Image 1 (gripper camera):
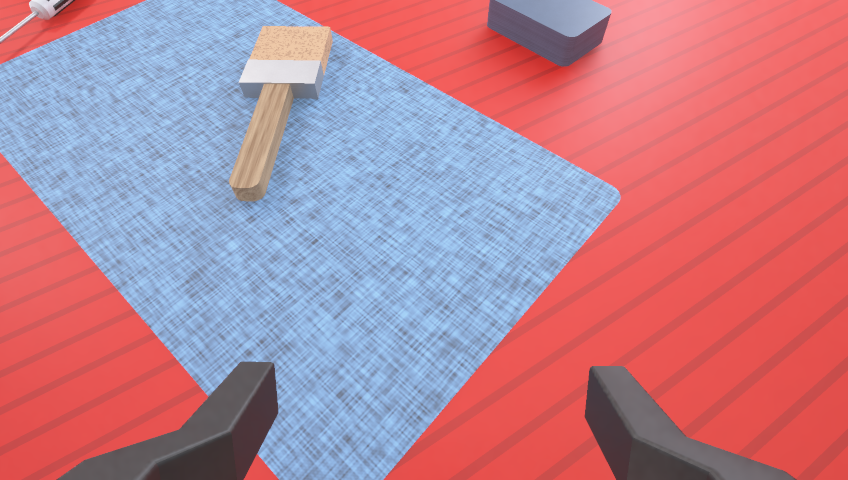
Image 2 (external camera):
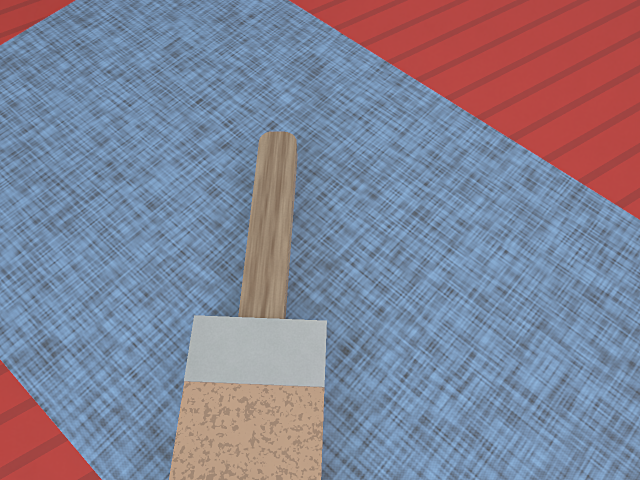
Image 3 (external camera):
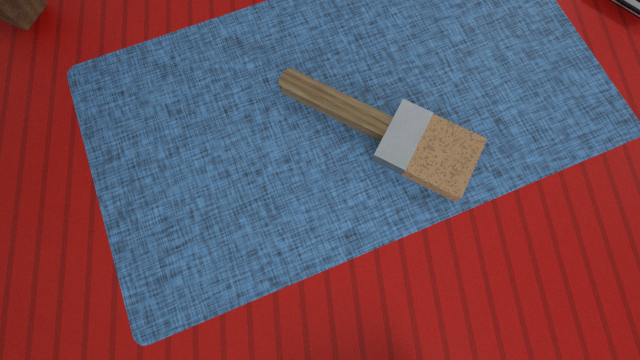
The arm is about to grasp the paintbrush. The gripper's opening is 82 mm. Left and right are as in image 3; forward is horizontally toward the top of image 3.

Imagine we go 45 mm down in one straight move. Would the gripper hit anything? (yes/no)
no
